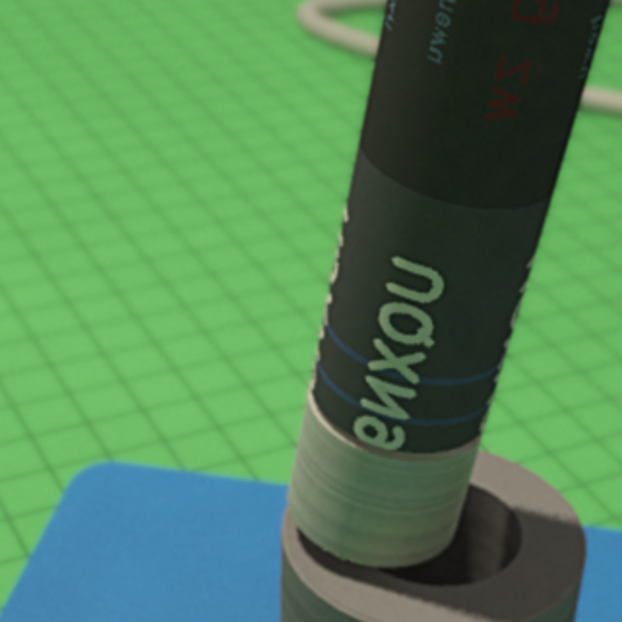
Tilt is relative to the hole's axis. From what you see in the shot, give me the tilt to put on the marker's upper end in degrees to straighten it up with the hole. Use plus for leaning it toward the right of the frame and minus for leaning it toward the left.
-7.8°

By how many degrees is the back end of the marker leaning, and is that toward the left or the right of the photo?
7.8°, toward the right.

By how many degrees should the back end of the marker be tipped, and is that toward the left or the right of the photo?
7.8°, toward the left.

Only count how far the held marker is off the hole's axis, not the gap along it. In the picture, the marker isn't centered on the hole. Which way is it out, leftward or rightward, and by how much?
Leftward, 6 mm
